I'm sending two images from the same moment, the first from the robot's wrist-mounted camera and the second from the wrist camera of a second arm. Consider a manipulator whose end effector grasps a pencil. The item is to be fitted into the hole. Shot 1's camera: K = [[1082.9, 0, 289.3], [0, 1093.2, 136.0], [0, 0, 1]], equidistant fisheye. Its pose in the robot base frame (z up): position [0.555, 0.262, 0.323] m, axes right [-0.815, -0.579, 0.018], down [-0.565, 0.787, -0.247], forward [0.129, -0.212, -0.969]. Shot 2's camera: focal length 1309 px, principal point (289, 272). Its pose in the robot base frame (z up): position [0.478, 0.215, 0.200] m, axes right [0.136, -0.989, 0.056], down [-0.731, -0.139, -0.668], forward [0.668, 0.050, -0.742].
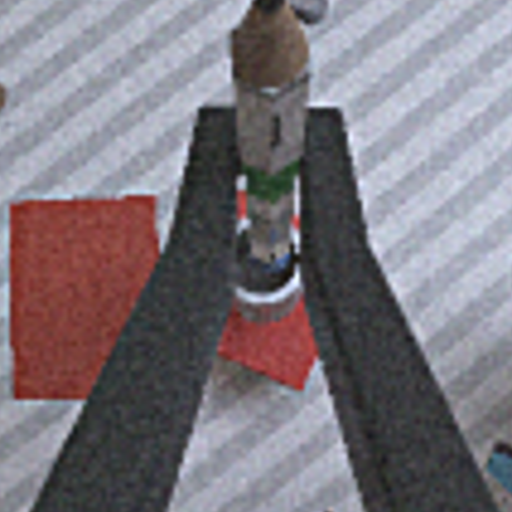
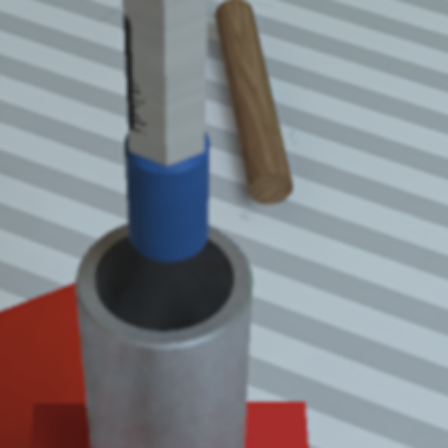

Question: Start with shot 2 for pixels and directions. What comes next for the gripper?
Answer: It's lined up and straight, so slide it straight in.
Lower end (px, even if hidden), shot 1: (269, 254)
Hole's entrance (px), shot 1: (262, 258)
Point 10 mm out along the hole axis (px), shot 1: (262, 252)
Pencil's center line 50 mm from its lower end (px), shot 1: (269, 210)
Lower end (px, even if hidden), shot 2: (168, 238)
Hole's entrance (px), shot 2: (164, 277)
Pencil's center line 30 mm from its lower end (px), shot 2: (165, 11)
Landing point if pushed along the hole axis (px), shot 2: (169, 286)
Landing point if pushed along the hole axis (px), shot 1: (269, 259)
